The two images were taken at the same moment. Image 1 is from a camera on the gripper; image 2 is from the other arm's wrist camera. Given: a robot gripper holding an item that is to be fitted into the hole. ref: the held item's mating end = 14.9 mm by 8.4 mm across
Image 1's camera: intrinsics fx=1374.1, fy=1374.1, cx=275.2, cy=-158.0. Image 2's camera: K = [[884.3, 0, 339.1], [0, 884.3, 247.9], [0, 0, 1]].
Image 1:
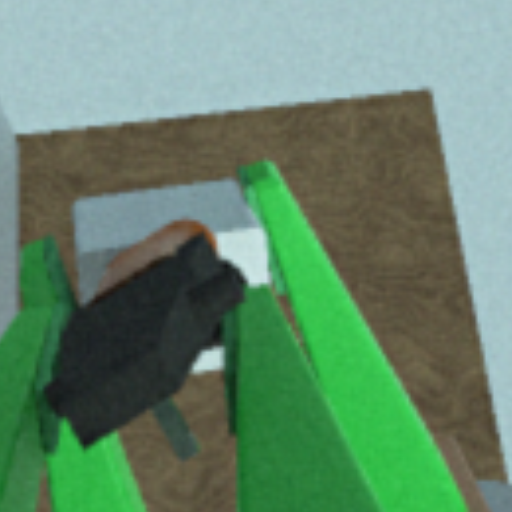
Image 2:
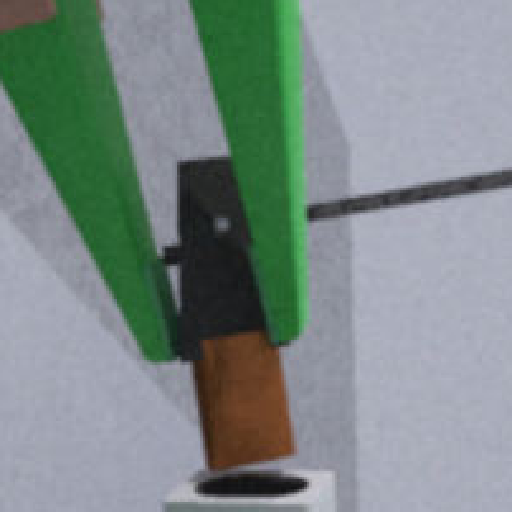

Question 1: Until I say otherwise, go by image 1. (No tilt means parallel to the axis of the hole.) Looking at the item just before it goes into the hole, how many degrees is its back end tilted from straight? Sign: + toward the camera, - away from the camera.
+8°

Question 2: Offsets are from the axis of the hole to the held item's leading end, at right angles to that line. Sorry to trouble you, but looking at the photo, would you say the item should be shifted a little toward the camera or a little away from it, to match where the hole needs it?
away

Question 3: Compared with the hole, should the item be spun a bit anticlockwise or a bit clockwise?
clockwise

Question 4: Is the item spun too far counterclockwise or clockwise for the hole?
Counterclockwise

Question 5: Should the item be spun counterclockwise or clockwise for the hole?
Clockwise

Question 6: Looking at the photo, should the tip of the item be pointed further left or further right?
It should be pointed further left.

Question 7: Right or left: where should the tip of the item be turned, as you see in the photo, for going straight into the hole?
left

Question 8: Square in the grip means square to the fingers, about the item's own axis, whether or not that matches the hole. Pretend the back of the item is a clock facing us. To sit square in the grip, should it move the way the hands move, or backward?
It should move the way the hands move, 26°.

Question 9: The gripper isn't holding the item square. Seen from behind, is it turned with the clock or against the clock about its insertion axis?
It's turned against the clock.

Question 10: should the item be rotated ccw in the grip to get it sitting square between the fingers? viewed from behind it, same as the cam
no
